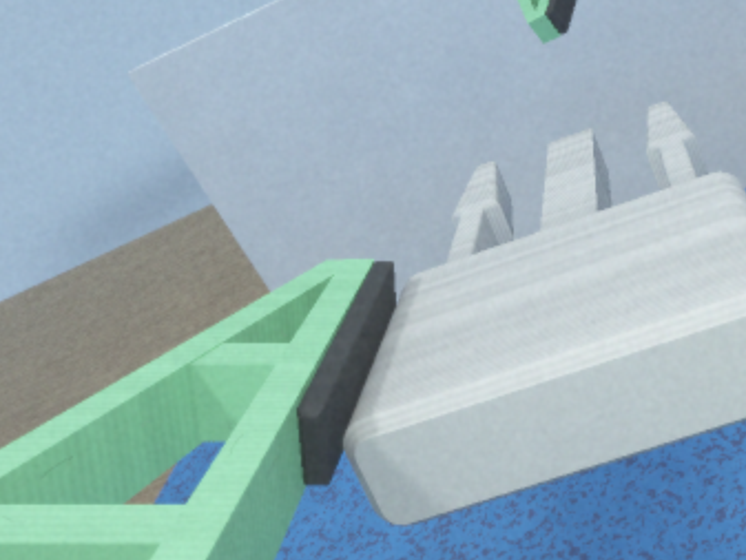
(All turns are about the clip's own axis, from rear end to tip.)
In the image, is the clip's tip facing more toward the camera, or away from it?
away
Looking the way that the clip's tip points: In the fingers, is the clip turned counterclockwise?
yes
